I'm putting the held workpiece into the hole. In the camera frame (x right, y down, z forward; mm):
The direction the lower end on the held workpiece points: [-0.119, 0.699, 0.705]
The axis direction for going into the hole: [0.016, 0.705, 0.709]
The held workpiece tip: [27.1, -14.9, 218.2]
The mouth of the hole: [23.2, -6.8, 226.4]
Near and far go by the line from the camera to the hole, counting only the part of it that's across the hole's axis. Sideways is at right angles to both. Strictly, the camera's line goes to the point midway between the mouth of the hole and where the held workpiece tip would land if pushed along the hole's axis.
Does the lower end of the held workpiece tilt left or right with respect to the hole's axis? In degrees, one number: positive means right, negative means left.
-8

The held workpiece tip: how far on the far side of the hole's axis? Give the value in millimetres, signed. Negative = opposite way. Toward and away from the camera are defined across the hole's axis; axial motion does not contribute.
0.6

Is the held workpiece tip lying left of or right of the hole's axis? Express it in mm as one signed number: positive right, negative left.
4.1
